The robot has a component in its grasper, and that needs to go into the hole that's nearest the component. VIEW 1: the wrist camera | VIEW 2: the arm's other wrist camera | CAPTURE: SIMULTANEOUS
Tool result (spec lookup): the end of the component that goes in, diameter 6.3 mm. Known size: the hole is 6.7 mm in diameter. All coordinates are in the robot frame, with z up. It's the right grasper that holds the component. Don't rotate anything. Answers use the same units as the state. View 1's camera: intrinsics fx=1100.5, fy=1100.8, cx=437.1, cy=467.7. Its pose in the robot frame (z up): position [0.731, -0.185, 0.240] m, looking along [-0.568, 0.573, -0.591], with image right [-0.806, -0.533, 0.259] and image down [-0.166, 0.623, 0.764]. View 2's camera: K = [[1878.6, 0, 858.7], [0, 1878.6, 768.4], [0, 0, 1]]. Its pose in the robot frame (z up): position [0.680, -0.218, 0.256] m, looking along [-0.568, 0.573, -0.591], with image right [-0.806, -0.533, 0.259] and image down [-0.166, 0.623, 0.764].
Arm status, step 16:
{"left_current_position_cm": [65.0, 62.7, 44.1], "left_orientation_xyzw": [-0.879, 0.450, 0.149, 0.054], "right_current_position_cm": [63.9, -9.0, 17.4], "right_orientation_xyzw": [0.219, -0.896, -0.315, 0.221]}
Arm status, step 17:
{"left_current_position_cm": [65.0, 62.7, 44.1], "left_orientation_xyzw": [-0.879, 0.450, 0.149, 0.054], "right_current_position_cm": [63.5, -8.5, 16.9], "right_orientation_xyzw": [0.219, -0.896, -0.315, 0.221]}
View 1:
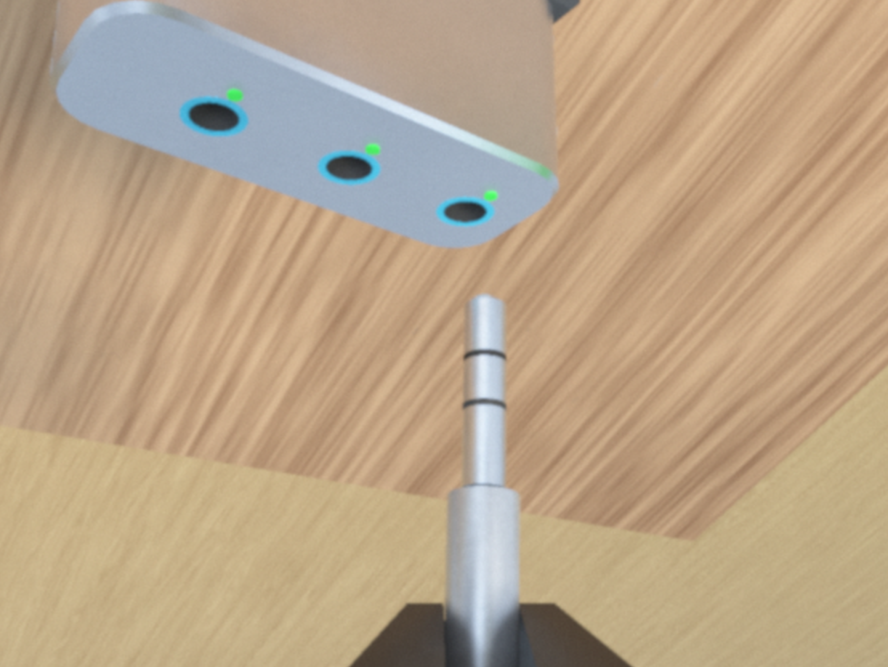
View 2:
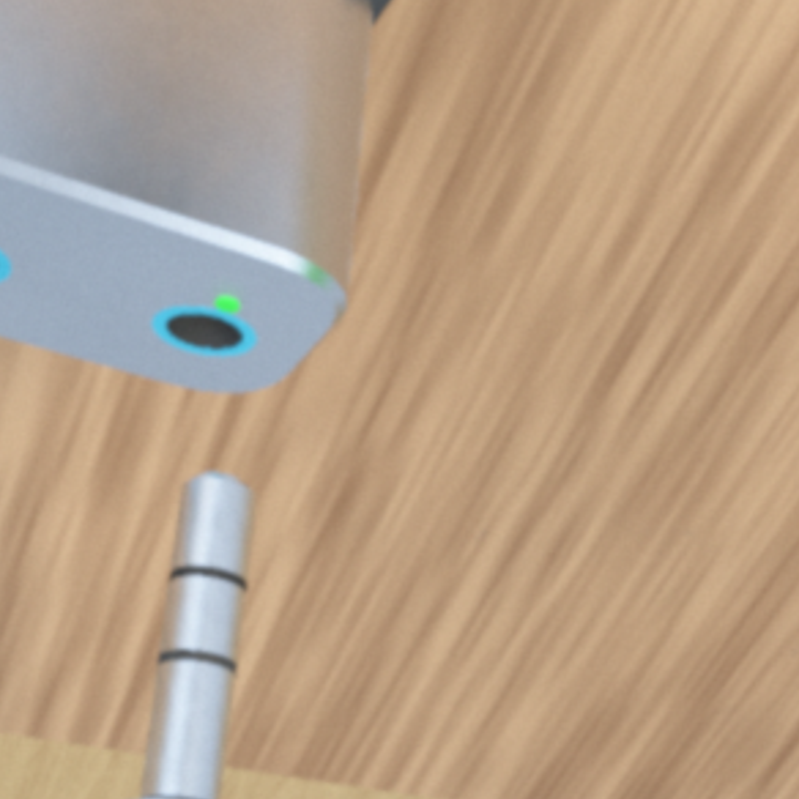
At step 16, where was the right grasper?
[63.9, -9.0, 17.4]

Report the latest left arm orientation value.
[-0.879, 0.450, 0.149, 0.054]

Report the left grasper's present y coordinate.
62.7
